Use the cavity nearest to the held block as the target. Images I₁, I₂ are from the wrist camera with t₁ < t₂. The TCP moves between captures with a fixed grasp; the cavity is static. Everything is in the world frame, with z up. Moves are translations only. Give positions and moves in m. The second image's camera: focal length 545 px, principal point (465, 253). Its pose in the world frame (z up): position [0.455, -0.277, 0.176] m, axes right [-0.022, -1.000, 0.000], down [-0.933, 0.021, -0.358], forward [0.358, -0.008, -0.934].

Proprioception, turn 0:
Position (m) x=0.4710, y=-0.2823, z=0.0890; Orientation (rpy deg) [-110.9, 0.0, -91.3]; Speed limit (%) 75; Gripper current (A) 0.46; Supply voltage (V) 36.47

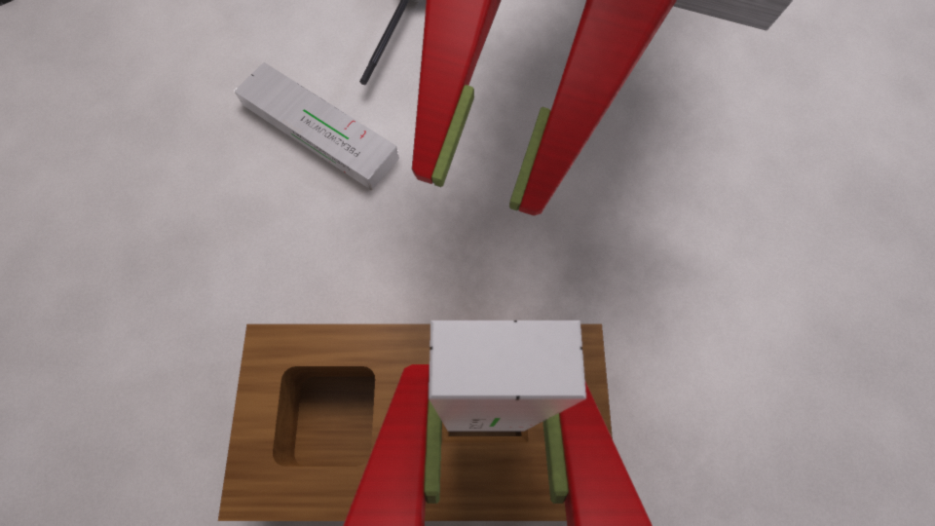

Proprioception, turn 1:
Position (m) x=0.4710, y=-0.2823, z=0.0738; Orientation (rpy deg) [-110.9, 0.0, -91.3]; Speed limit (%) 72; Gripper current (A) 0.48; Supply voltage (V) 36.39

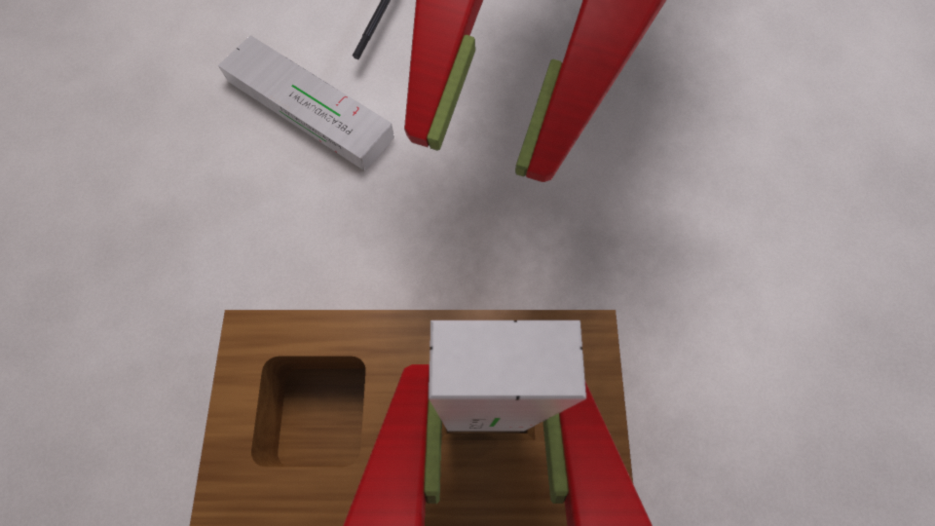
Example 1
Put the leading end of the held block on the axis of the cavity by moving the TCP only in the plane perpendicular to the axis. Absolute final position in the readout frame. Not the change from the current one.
x=0.4715, y=-0.2827, z=0.0738

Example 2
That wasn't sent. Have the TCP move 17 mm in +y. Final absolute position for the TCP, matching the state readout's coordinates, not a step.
x=0.4710, y=-0.2653, z=0.0738
